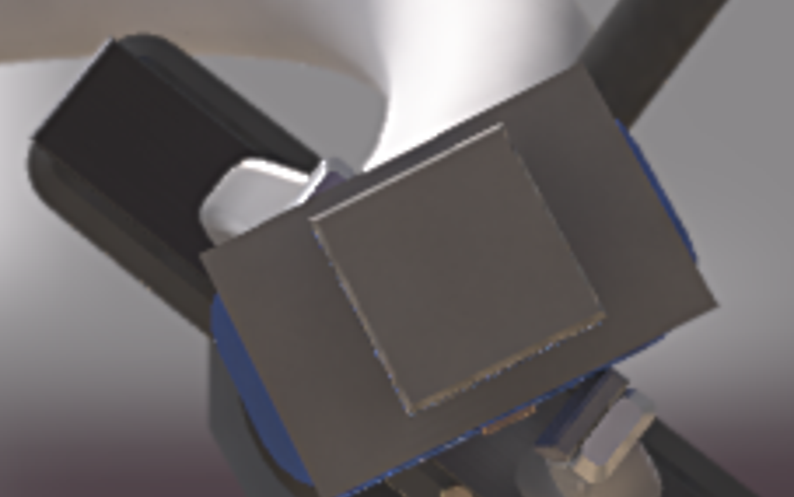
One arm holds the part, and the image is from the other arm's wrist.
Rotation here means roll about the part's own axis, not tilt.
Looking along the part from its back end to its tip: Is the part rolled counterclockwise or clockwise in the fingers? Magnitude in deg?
Counterclockwise, 25 deg

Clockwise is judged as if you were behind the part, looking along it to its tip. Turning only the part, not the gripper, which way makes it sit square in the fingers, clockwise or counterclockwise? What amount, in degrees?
Clockwise, 25 deg
